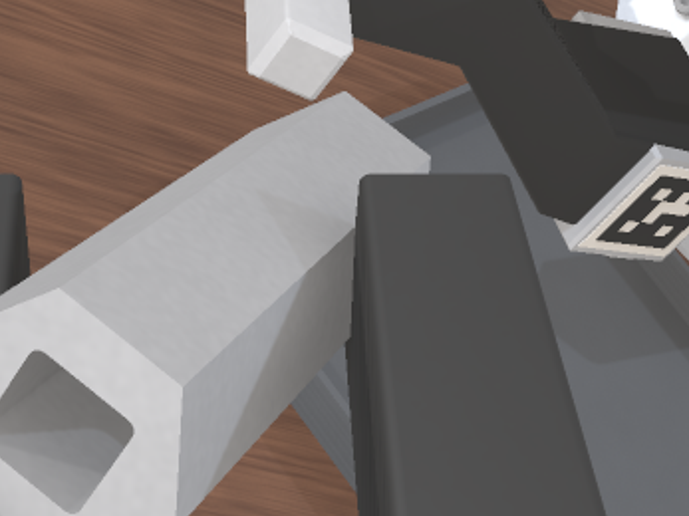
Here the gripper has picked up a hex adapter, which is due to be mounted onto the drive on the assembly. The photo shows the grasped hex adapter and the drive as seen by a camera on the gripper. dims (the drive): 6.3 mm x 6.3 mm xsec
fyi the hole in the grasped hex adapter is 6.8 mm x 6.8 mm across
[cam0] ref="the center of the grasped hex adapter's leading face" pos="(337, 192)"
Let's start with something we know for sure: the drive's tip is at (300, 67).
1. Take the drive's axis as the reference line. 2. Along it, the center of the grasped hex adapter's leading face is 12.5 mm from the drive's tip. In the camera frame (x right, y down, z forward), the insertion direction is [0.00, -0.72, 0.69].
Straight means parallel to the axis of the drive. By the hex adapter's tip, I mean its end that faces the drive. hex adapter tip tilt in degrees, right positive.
19
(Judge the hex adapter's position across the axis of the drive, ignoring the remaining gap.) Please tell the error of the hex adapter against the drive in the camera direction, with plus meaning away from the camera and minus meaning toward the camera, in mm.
+2.0 mm
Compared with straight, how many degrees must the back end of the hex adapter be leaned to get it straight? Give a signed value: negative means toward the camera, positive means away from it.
+30°
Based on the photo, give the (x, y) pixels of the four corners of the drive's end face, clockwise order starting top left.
(289, 31), (346, 56), (311, 101), (255, 76)
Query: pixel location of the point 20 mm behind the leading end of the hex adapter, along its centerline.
(246, 270)
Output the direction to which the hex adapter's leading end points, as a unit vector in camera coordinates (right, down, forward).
[0.36, -0.29, 0.88]
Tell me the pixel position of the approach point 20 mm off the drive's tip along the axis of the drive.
(312, 247)
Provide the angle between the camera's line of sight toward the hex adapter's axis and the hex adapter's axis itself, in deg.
23
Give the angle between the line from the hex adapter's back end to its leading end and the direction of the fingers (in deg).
35
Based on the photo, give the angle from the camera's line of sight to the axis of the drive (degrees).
40
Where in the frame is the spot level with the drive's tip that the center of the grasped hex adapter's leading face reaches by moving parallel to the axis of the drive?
(329, 83)
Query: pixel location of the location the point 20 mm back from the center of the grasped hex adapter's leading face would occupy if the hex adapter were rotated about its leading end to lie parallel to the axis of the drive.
(354, 398)
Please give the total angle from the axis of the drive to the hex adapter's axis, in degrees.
35
